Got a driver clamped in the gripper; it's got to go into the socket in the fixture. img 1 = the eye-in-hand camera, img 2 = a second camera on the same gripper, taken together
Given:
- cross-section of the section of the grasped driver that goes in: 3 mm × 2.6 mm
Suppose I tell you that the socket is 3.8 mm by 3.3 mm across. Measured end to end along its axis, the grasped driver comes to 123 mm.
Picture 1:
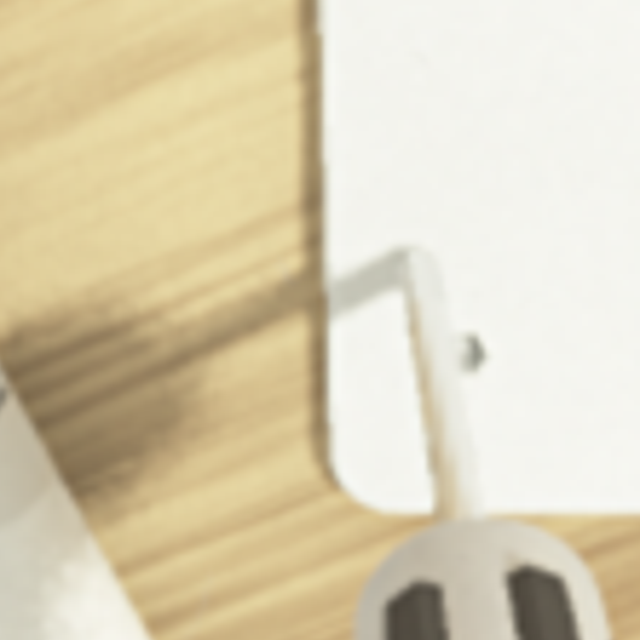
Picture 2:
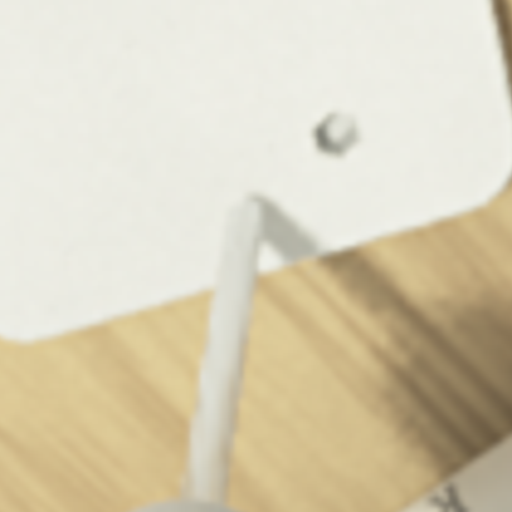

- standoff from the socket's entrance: 2 mm
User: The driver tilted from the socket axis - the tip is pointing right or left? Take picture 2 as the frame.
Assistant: right
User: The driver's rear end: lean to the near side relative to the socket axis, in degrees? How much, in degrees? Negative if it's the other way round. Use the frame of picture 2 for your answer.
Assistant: +3.1
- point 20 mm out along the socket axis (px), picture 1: [463, 502]
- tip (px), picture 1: [419, 267]
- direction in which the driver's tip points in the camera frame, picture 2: [0.15, -0.60, 0.79]
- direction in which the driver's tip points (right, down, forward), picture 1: [-0.06, -0.50, 0.87]
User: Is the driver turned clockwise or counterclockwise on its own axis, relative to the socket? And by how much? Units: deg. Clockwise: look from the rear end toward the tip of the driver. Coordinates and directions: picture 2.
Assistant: Unclear from this view: probably between 11.0 deg clockwise and 20.0 deg counterclockwise. I'd look again from closer, or from another side.
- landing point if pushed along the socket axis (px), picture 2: [244, 202]
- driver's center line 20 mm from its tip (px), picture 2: [229, 326]
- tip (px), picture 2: [246, 213]
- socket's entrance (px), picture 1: [461, 356]
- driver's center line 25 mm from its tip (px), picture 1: [441, 402]
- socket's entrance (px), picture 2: [337, 136]
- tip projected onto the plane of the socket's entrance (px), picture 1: [419, 253]
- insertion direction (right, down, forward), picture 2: [0.00, -0.61, 0.79]
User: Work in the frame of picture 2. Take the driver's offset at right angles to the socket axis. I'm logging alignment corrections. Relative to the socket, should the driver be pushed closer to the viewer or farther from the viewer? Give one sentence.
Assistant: It should be pushed closer to the viewer.
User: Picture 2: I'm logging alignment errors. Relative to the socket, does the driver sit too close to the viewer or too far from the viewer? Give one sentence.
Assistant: It sits too far from the viewer.
